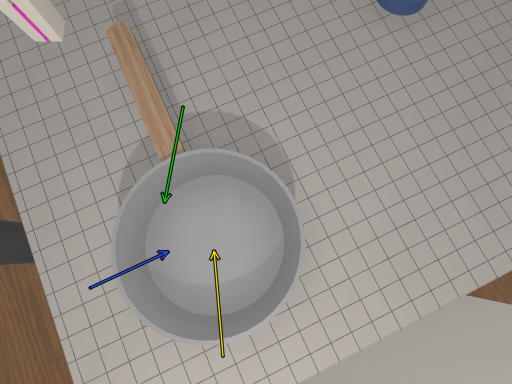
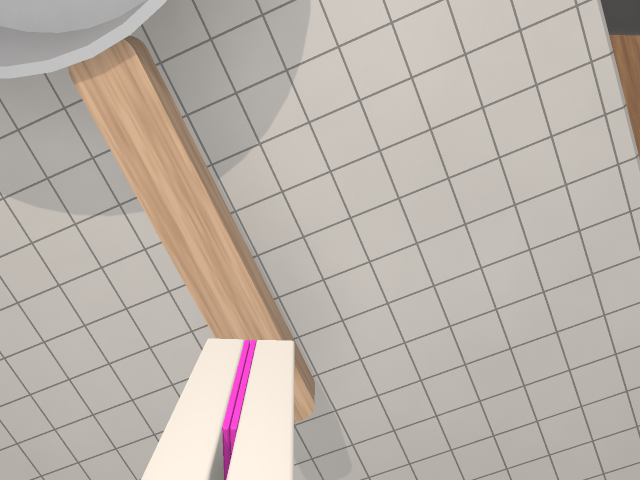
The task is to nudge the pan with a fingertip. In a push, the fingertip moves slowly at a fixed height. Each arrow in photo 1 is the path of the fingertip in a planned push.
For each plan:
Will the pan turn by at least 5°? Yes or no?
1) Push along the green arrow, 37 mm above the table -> Yes
